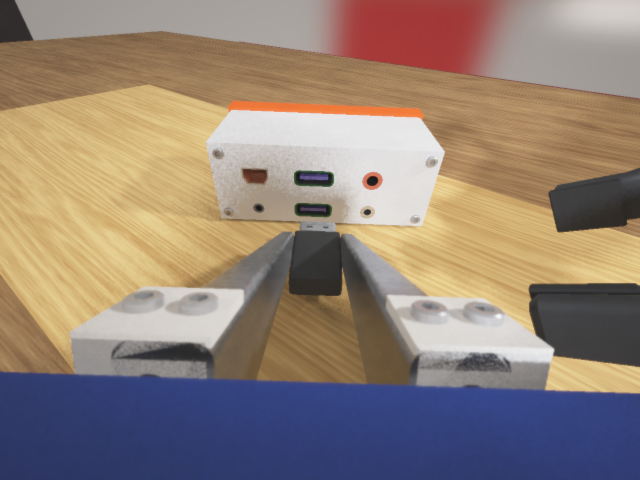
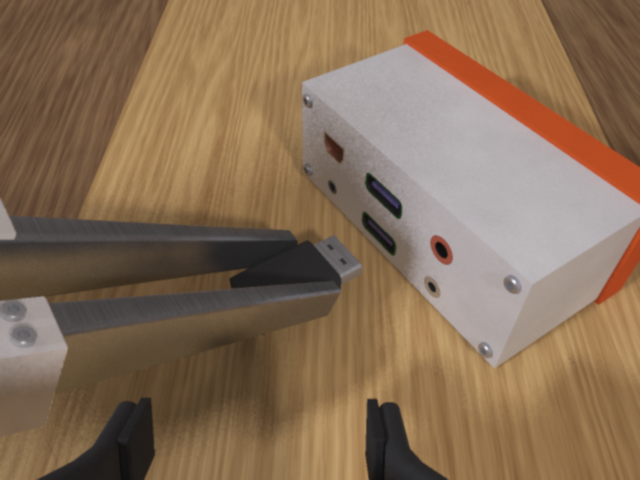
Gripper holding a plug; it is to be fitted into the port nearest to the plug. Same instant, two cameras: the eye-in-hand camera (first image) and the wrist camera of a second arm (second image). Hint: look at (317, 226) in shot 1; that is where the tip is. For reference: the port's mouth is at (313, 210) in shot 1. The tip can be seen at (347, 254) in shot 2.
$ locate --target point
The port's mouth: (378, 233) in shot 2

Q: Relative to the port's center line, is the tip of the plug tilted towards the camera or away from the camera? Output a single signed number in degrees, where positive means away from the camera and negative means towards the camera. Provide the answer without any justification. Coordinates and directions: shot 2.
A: +0.2
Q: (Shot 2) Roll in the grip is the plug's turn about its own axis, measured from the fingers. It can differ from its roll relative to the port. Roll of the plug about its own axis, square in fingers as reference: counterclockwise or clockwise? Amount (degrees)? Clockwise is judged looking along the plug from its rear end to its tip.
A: 0.0°
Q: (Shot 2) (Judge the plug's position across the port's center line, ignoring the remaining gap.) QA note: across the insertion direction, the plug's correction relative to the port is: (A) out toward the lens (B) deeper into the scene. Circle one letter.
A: B
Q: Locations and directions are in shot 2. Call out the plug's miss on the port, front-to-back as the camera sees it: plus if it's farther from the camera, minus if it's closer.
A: -3.0 mm
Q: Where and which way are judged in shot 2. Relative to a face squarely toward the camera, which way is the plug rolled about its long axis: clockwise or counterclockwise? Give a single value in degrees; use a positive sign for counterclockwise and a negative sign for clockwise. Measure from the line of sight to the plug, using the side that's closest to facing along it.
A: +33.9
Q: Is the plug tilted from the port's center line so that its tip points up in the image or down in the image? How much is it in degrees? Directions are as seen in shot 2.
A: Down, 0.1°
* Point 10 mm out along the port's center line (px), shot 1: (312, 219)
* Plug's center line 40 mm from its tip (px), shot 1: (315, 278)
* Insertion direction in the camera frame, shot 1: [0.02, -0.63, 0.77]
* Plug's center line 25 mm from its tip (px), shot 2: (293, 282)
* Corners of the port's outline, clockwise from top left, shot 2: (364, 212), (395, 242), (393, 255), (362, 224)
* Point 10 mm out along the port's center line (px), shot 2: (358, 243)
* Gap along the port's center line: 18.1 mm
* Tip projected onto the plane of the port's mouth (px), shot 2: (383, 235)
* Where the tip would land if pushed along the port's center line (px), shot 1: (318, 208)
